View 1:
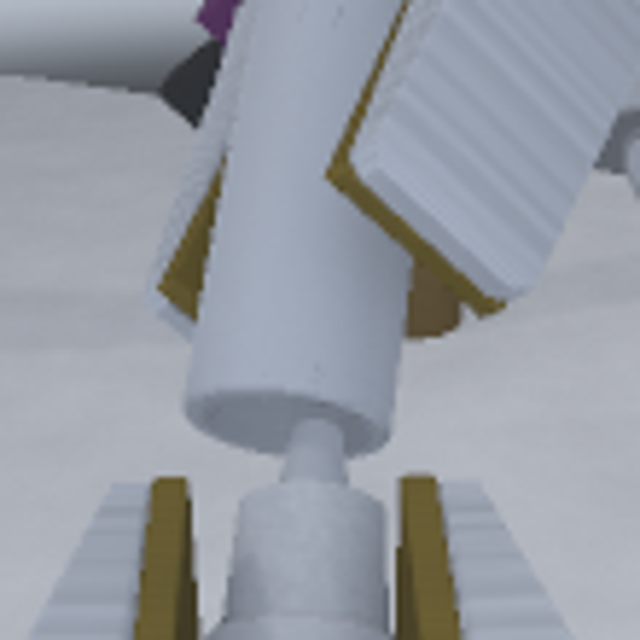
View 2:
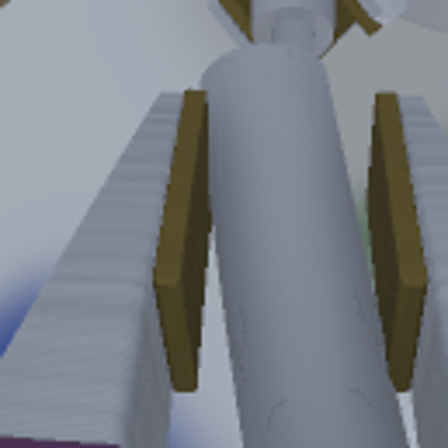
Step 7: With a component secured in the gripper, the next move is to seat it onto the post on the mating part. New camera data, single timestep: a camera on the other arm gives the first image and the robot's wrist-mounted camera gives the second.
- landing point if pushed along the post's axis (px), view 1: x=284, y=443
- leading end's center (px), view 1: x=285, y=428
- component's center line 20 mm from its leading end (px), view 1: x=322, y=183
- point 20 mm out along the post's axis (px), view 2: x=291, y=222
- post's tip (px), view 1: x=317, y=430
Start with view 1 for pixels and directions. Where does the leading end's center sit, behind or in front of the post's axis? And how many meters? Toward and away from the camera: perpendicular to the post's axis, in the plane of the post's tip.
0.0026 m behind
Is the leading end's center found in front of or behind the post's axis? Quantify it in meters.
0.0026 m behind
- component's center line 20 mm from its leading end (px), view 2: x=286, y=234
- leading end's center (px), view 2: x=263, y=82
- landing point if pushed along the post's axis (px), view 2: x=263, y=74
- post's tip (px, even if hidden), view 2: x=292, y=73
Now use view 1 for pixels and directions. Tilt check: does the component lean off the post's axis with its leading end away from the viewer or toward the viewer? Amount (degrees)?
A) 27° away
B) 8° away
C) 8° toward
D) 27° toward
B
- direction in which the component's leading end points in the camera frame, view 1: [-0.10, 0.95, -0.31]
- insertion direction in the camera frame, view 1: [-0.02, 0.90, -0.43]
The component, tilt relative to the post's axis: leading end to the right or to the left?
left
